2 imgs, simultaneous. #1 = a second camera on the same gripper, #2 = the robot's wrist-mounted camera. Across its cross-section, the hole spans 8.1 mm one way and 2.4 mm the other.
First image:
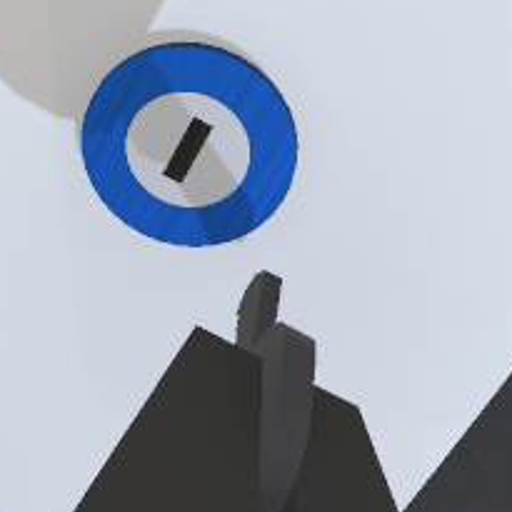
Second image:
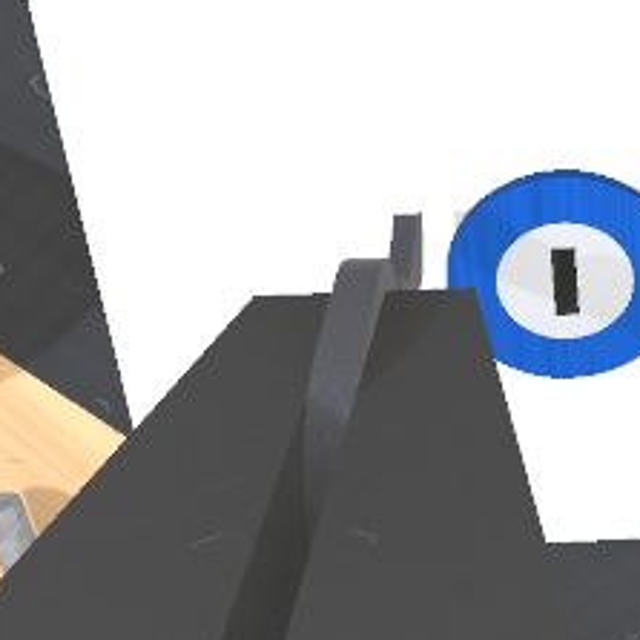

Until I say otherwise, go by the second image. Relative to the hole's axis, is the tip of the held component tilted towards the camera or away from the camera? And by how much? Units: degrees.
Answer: 0°
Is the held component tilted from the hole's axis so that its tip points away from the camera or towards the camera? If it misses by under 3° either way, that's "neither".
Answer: neither
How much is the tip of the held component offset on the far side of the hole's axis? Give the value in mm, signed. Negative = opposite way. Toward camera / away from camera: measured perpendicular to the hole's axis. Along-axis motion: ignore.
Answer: -7.1
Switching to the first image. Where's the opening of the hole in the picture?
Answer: (187, 150)
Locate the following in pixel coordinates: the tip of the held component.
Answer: (259, 286)
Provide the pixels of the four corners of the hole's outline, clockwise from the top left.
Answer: (194, 116), (213, 126), (181, 184), (162, 174)
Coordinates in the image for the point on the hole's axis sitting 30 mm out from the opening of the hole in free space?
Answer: (138, 291)
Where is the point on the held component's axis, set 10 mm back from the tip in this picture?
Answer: (250, 334)
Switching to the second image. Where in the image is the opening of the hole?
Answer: (565, 281)
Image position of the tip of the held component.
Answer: (410, 223)
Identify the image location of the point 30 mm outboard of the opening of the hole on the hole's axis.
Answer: (565, 486)
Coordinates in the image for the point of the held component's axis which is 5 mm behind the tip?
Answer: (405, 251)
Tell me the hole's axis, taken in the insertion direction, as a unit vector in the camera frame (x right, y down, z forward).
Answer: [-0.02, -0.44, 0.90]
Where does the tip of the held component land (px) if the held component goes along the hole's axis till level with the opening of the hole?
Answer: (413, 208)
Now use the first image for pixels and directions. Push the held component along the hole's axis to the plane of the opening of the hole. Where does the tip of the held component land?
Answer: (261, 273)
